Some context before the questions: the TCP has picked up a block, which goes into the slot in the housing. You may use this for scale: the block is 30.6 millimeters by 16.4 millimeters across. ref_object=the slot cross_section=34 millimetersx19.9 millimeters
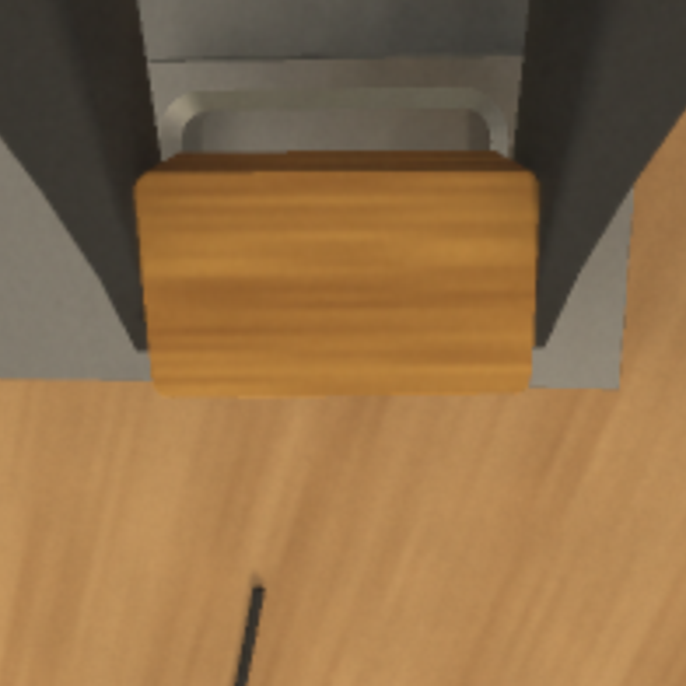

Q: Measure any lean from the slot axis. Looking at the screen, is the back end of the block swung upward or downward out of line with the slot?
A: upward
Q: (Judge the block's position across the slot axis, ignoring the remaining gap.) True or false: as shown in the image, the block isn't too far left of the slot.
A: True
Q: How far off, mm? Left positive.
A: -5.2 mm
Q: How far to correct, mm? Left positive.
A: 5.2 mm
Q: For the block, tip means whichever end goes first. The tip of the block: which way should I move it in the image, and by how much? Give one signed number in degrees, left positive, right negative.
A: -10°
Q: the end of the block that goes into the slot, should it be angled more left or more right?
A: right
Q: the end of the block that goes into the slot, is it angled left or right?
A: left
